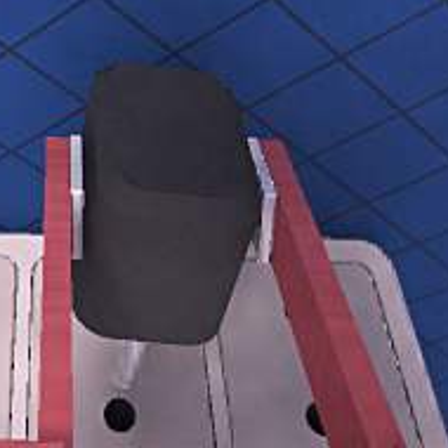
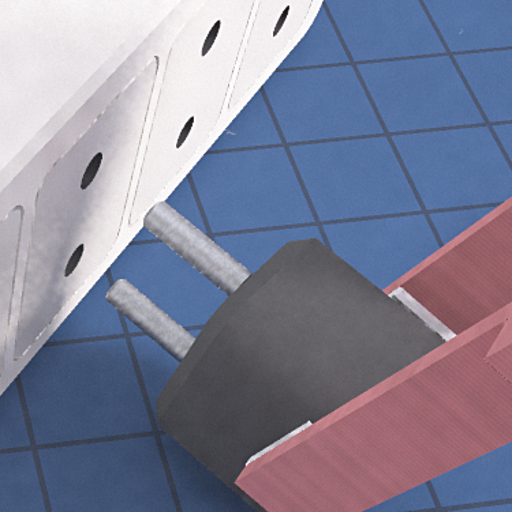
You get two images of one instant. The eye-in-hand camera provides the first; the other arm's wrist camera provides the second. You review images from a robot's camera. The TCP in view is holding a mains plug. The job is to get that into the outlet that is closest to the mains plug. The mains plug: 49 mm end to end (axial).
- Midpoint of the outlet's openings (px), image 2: (82, 217)
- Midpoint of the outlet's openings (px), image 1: (117, 359)
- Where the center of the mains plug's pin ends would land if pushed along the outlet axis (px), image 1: (117, 351)
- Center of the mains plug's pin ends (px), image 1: (120, 327)
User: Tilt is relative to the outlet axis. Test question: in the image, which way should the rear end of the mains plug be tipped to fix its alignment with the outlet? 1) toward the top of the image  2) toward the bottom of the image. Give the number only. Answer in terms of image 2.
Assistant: 1
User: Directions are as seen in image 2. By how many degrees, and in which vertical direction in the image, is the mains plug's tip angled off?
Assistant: 12° up
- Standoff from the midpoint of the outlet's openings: 9.0 mm
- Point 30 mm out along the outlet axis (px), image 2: (259, 308)
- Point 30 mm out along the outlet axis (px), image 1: (125, 273)
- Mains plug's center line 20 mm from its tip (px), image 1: (140, 253)
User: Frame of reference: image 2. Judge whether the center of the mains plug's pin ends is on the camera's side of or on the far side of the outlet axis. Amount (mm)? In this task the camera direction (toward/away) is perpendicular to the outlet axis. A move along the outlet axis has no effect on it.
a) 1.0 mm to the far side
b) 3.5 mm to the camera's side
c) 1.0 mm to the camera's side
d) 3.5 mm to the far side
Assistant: a
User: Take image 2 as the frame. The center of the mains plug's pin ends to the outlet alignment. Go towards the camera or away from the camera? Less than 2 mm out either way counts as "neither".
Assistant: neither
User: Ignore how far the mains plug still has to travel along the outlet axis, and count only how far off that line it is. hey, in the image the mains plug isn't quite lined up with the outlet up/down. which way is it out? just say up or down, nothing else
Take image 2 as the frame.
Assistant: down
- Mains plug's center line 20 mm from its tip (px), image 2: (233, 336)
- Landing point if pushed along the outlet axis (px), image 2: (80, 225)
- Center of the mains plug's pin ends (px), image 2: (131, 251)
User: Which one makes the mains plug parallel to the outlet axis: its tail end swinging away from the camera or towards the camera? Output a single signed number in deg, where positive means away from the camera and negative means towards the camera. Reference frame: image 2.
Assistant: -1
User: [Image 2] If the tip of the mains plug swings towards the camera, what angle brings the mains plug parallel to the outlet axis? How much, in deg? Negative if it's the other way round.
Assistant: -1
